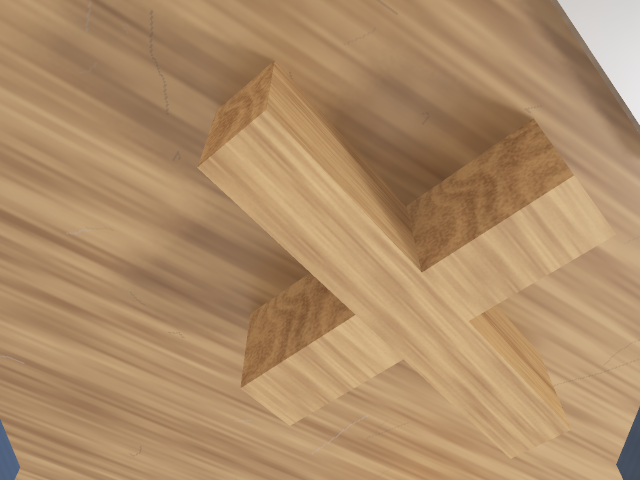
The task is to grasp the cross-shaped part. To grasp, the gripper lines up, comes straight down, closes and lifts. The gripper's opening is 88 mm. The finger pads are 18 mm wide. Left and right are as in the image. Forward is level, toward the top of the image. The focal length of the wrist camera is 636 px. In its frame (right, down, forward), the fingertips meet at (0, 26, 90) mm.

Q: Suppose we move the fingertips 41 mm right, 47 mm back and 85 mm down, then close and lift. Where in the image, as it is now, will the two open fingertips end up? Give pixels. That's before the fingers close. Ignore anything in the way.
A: (306, 299) and (606, 298)

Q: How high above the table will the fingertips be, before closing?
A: 14 mm

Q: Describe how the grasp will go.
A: A finger hits the cross-shaped part on the way in.
